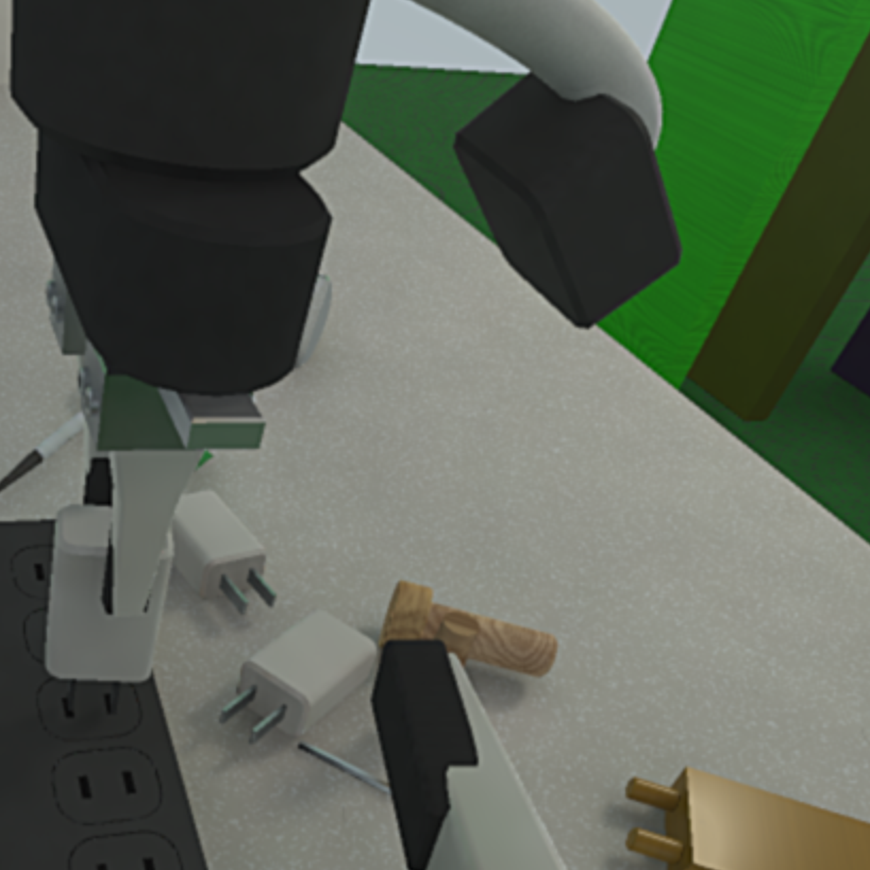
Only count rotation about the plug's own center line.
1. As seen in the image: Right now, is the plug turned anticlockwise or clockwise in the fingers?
Clockwise
